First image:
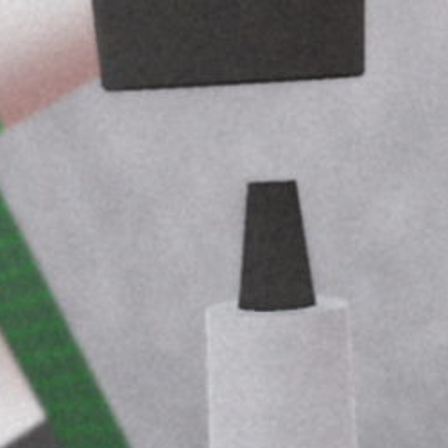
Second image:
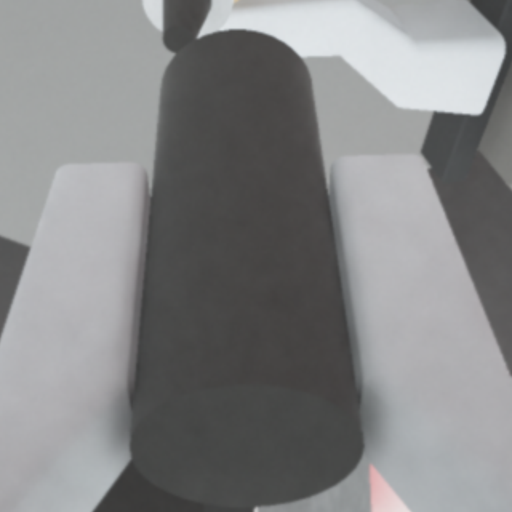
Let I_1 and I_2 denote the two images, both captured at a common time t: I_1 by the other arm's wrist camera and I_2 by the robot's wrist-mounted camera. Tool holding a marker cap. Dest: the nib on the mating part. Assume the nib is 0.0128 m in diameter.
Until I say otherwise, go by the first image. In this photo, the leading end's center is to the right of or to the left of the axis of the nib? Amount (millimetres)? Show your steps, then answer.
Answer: Leading end at (234, 84), nib at (271, 180)
Gap along the axis ≈ 6.2 mm
Pushed straight on, it lands at (239, 183)
Its miss has a component of 32.3 px left
Scale that way ≈ 13.67 px/mm
Offset = 32.3 / 13.67 = 2.4 mm
=> 2.4 mm left
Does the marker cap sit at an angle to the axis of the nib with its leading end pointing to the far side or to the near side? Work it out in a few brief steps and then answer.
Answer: If it were straight, the marker cap would be seen about 94° from end-on
It's seen about 89° from end-on
Its rear end leans 94 - 89 = 5° to the near side, so its leading end points to the far side
=> Far side
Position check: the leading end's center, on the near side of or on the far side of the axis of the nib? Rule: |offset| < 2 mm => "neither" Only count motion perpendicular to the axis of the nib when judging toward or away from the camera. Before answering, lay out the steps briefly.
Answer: The first image: leading end at (234, 84), nib at (271, 180)
The second image: leading end at (236, 93), nib at (178, 40)
Let g be the gap along the axis, d the offset away from the first image's camera, and s the offset to the right in the first image
s ≈ -2.4 mm
In the first image it looks 6.1 mm out along the axis: 1.0 g + 0.01 d = 6.1
In the second image it looks 7.8 mm across the axis (right is positive): -0.99 d - 0.15 s = 7.8
Solving: g = 6.2 mm, d = -7.5 mm
=> Near side
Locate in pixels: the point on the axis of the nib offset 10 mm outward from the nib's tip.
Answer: (265, 33)
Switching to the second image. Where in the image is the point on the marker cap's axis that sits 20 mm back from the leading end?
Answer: (239, 214)
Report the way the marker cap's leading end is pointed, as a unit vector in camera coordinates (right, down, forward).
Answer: [0.01, -0.68, 0.73]
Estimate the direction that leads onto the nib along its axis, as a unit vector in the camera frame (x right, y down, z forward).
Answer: [0.09, -0.67, 0.74]
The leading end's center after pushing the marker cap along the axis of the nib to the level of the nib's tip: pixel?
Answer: (239, 63)
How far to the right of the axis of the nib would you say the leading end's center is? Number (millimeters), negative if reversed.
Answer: 7.7
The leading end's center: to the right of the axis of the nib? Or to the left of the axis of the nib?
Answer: Right
